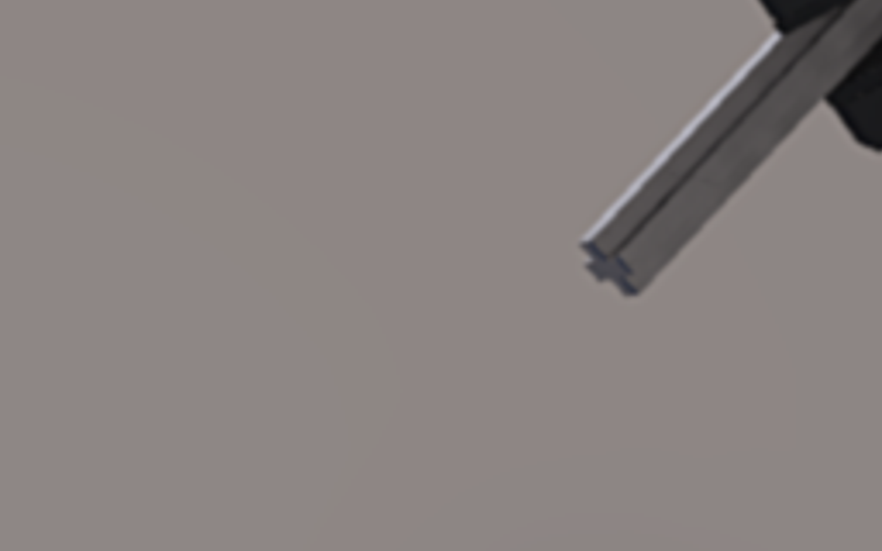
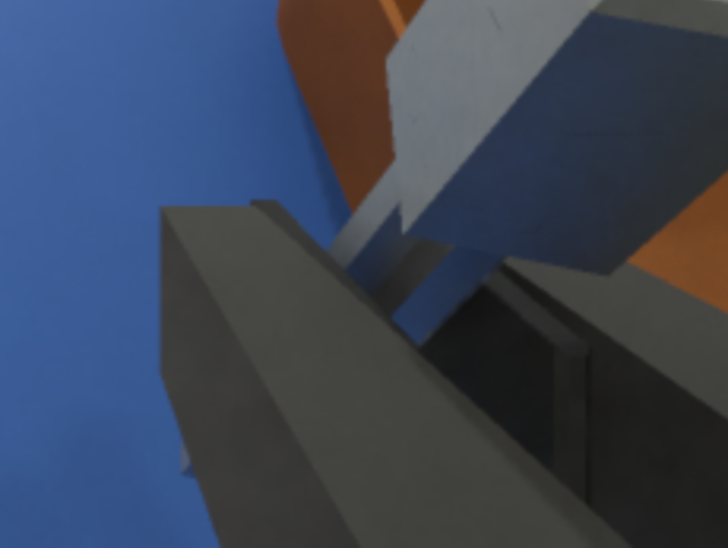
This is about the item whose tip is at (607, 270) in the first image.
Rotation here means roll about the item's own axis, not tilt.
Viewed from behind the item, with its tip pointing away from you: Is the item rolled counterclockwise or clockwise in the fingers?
clockwise

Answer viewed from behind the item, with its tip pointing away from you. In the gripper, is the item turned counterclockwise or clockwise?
clockwise

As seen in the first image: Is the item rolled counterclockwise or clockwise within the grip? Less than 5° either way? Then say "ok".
counterclockwise
